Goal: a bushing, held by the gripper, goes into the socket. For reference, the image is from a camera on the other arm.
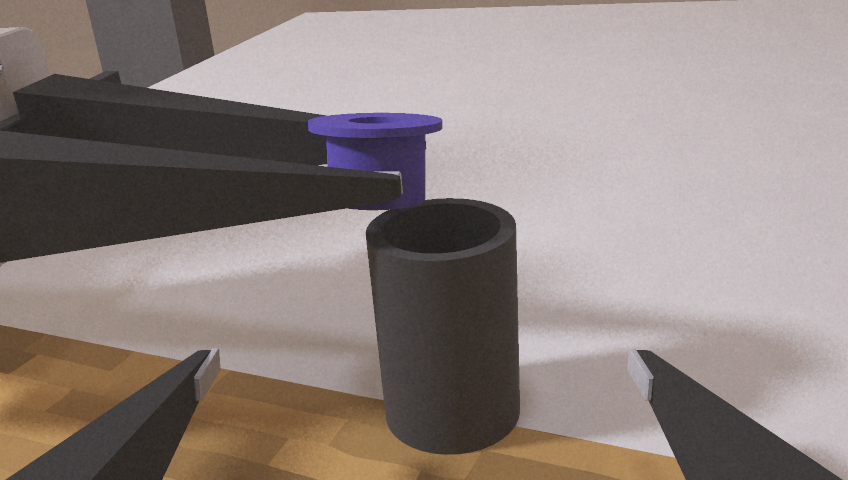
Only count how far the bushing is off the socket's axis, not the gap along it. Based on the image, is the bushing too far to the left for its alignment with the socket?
Yes
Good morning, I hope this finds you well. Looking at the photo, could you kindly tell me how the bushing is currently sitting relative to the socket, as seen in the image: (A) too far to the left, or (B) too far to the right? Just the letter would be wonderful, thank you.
A
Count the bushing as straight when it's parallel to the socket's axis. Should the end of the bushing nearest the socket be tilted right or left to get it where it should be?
right
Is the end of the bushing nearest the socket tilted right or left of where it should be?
left
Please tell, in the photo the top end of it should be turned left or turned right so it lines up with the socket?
left
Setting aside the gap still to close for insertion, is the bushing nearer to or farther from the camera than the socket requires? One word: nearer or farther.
farther
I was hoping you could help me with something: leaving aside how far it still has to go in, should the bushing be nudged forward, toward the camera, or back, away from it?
forward
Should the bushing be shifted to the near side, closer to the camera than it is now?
Yes
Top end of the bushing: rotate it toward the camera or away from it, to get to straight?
Toward
